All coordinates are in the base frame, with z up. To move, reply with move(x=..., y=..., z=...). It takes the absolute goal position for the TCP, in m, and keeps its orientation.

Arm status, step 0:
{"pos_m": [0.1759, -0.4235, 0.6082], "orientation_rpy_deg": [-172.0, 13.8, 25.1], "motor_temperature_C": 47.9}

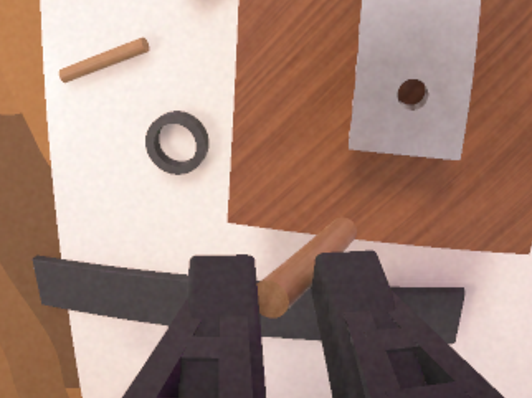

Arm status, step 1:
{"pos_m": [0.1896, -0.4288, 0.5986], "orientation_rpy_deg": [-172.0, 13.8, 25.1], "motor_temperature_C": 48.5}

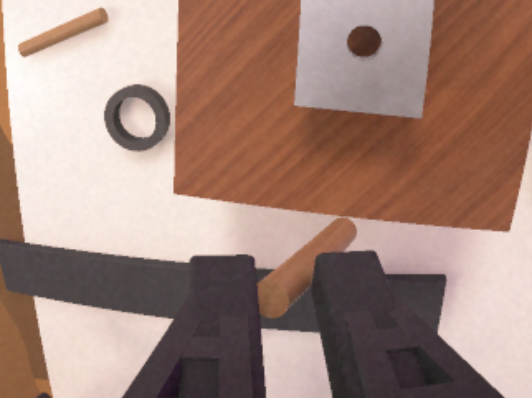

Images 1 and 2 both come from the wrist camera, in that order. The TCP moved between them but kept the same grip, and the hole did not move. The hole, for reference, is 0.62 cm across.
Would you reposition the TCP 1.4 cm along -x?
move(x=0.1756, y=-0.4288, z=0.5986)

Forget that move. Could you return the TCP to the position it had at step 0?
move(x=0.1759, y=-0.4235, z=0.6082)
